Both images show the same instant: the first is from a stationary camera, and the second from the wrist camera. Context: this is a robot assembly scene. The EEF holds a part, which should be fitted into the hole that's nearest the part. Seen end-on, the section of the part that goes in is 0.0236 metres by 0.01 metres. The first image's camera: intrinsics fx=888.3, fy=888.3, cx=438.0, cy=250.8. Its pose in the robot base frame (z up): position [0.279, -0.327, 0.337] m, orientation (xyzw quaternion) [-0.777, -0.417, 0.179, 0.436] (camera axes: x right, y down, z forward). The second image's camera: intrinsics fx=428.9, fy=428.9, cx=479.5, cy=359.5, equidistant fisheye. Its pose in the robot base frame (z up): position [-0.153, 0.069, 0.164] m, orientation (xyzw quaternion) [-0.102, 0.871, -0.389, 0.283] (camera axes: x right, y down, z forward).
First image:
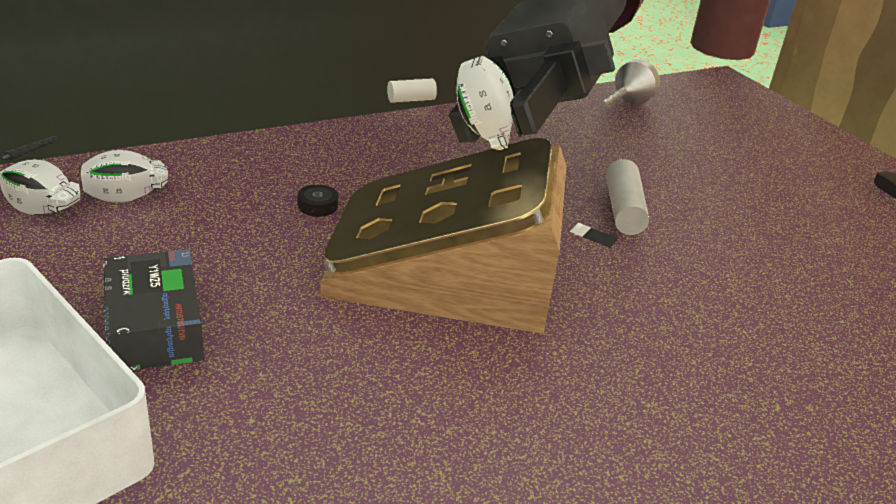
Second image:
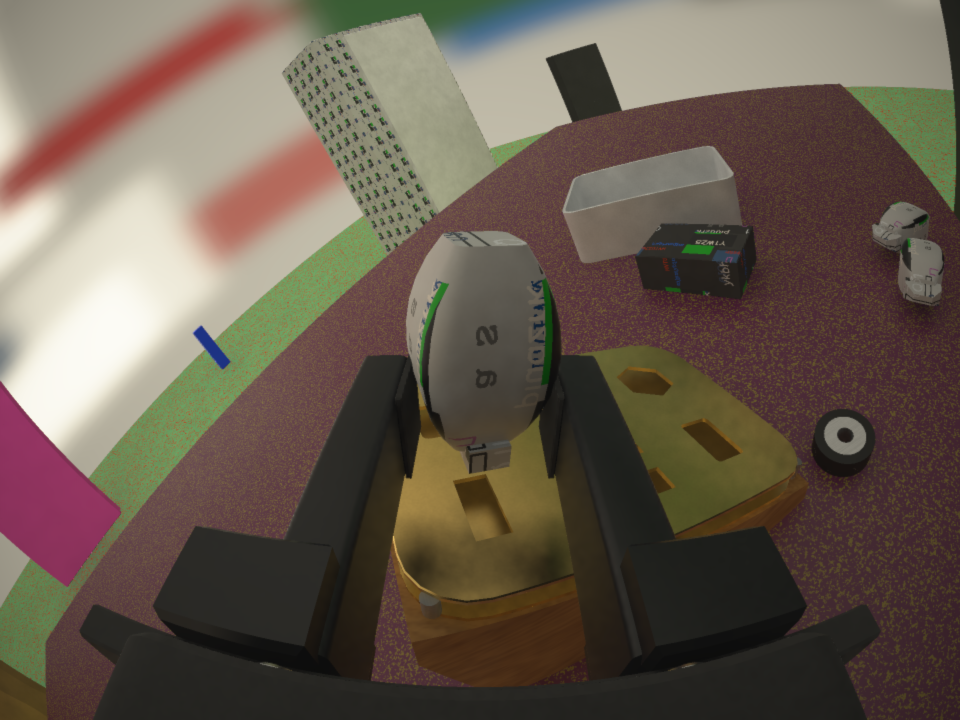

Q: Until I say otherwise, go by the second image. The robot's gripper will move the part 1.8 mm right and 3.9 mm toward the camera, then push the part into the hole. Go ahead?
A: Not yet. Swing the part's tail end 2.2° left, pivoting on its tip. Then make that move, and guide it straight in.

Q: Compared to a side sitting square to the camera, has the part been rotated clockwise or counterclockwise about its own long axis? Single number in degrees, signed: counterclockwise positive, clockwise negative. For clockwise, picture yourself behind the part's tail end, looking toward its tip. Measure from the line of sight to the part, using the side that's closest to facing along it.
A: 17.9

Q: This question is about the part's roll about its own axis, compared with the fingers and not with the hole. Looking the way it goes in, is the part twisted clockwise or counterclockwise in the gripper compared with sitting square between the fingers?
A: It's twisted counterclockwise in the gripper.

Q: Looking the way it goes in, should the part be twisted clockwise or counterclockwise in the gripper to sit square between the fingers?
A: It should be twisted clockwise in the gripper.
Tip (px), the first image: (504, 144)
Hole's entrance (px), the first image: (511, 162)
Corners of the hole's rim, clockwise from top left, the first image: (505, 156), (520, 152), (517, 169), (502, 173)
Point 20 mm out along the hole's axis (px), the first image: (501, 135)
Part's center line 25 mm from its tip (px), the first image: (490, 109)
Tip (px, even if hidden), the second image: (474, 455)
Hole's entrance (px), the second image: (481, 505)
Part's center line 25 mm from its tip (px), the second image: (477, 372)
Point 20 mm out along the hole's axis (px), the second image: (481, 451)
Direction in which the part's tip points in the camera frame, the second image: [-0.04, 0.89, 0.46]
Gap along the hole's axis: 15.2 mm
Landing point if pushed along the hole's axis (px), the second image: (474, 495)
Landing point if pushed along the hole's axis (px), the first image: (511, 165)

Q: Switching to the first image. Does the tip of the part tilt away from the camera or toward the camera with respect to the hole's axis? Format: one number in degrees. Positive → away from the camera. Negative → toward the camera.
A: -0.7

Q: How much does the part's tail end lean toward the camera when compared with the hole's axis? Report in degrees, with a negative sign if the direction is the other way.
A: -0.7
